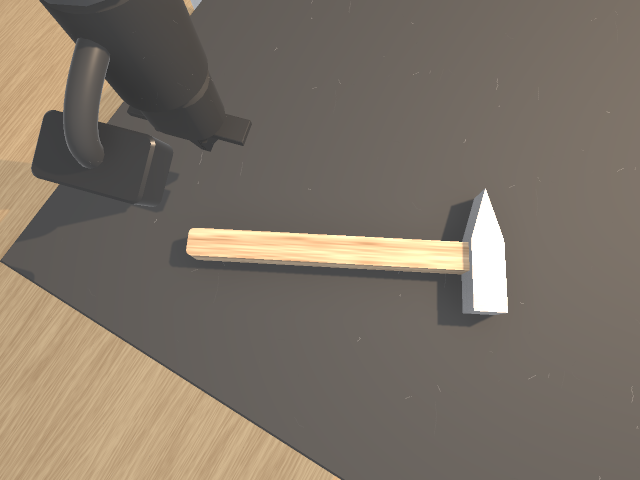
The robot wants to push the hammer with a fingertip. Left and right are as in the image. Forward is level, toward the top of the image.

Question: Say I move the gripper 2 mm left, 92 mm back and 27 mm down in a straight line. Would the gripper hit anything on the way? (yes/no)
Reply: yes
